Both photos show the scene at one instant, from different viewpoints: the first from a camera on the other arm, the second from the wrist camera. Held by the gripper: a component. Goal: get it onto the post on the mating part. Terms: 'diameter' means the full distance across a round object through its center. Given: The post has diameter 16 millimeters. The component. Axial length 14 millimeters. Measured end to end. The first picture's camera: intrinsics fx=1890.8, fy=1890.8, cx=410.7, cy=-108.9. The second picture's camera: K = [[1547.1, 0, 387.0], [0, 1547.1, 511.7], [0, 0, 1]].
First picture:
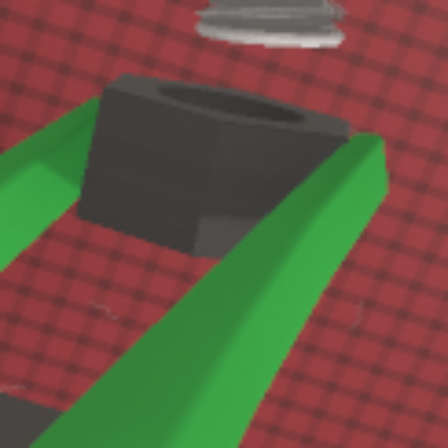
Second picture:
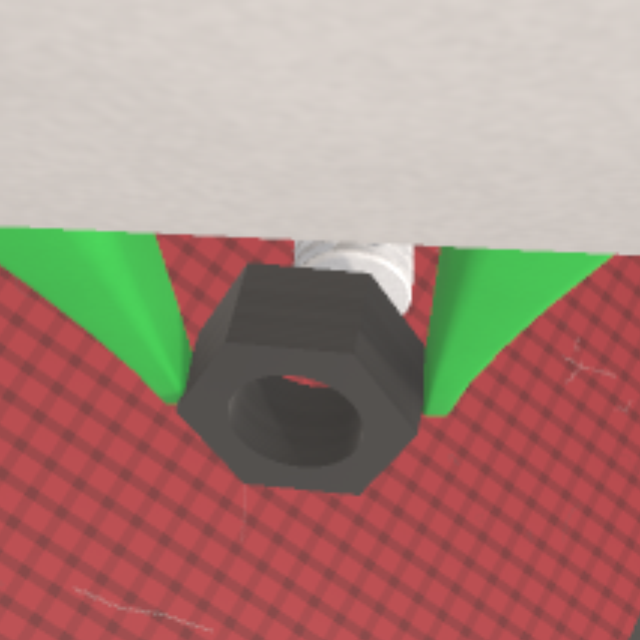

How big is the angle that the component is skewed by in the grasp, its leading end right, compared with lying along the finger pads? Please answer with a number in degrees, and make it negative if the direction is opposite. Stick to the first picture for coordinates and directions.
+6
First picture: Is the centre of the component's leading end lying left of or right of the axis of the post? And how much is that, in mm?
3.5 mm left
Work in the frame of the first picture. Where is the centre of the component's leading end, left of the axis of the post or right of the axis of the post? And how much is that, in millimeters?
3.5 mm left
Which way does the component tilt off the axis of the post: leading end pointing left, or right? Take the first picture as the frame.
right
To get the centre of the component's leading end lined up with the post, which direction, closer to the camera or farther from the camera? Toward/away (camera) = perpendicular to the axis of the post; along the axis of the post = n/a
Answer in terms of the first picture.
closer
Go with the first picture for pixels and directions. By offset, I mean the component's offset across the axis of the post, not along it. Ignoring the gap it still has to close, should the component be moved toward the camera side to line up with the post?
Yes
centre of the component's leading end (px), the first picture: (231, 103)
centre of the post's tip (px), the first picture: (269, 38)
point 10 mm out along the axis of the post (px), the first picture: (262, 134)
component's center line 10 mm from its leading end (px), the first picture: (211, 196)
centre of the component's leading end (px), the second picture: (314, 341)
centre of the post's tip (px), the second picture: (351, 296)
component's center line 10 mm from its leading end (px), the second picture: (300, 400)
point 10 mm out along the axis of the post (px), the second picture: (348, 356)
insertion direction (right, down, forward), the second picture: [0.03, -0.83, 0.55]
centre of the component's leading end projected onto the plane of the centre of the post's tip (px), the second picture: (317, 297)
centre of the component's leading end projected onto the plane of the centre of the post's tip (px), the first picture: (236, 34)
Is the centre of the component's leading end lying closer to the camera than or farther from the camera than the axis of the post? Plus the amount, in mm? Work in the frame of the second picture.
0.7 mm farther
